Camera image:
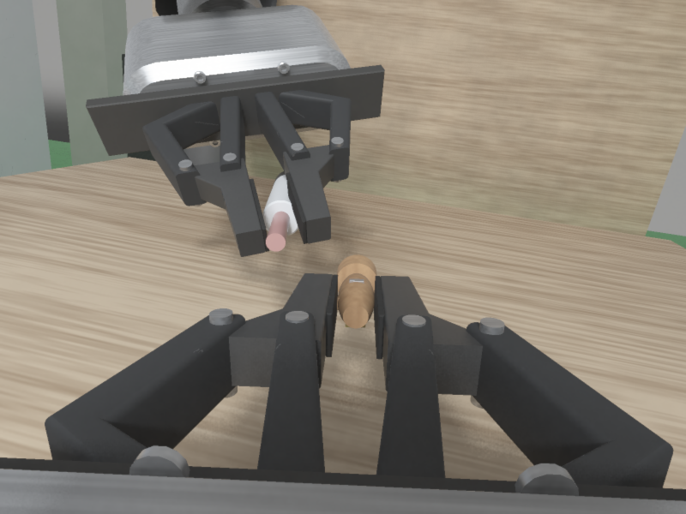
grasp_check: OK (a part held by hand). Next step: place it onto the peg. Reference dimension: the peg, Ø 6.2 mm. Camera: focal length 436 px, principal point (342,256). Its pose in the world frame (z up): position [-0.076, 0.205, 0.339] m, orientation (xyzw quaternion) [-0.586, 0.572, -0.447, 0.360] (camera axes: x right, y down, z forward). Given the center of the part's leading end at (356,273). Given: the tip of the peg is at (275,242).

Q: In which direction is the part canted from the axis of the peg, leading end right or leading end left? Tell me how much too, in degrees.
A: 5.3° right

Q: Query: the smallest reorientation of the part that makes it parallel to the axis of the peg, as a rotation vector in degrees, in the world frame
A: [0, -5, 6]

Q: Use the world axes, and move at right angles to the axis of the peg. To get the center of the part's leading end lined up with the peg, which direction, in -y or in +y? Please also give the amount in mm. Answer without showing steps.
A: 26.8 mm +y

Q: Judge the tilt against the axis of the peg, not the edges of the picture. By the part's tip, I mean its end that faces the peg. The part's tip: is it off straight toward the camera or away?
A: Away, by 5.8°.

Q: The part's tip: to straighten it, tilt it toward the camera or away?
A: Toward, by 5.8°.

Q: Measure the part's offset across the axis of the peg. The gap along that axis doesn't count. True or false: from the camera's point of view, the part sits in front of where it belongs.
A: False

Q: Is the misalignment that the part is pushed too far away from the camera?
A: Yes

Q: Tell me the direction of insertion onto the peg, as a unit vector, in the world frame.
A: [1.00, 0.00, 0.05]

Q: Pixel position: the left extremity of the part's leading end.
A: (337,272)

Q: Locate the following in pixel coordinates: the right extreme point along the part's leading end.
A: (376,274)

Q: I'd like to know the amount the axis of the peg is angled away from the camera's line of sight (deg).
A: 22.2

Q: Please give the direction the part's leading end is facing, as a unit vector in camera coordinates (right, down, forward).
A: [0.04, -0.30, 0.95]

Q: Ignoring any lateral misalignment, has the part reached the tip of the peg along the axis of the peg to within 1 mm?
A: yes

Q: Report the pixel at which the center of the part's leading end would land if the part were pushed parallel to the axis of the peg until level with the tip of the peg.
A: (356,271)

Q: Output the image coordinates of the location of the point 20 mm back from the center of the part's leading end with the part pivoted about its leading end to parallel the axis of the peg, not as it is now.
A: (362,303)
